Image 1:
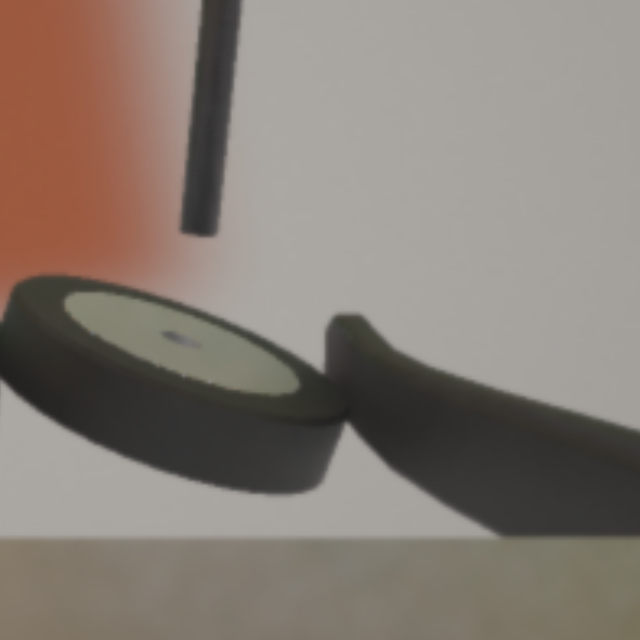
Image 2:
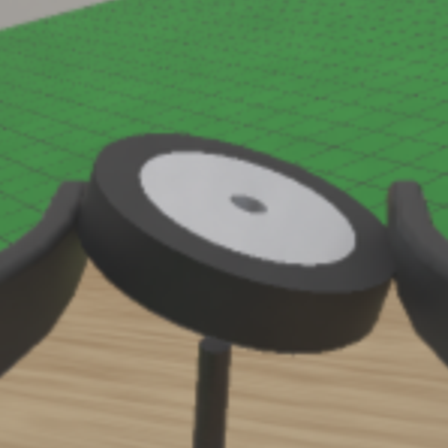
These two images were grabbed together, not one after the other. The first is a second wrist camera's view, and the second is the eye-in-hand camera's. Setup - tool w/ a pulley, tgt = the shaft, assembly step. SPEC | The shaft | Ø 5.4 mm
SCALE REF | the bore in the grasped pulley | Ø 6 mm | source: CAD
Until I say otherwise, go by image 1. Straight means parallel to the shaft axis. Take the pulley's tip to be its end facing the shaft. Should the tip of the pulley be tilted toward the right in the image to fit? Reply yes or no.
no
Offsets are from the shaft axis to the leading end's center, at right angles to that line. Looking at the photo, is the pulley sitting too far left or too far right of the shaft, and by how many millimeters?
Too far left, 0.9 mm
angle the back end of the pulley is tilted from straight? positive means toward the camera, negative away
+3.2°
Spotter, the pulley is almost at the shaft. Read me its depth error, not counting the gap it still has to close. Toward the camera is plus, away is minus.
+2.4 mm
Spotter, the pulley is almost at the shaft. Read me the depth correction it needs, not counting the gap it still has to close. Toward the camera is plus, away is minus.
-2.4 mm
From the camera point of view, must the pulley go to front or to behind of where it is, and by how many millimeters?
To behind, 2.4 mm
